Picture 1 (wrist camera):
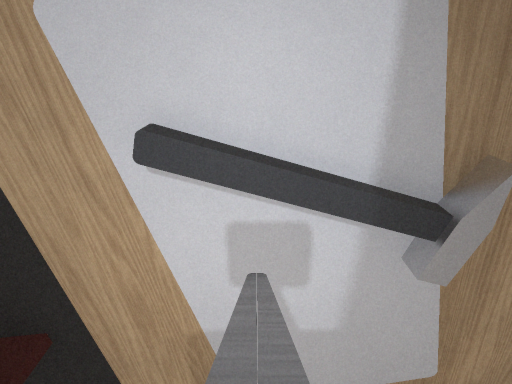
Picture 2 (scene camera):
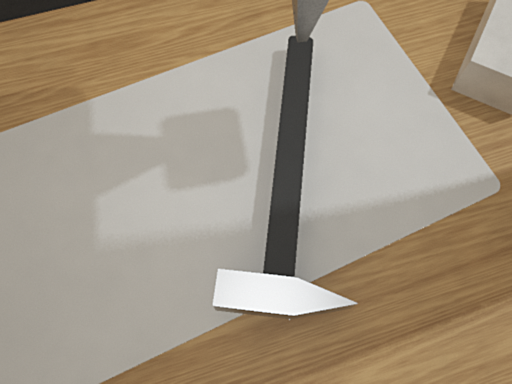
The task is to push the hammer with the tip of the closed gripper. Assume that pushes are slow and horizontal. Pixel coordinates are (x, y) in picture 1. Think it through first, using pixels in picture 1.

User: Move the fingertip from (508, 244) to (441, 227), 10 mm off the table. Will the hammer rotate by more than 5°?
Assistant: Center of mass: (432, 226)
The line of the push goes through the center of mass.
That leaves almost no lever to turn it.
Answer: No.
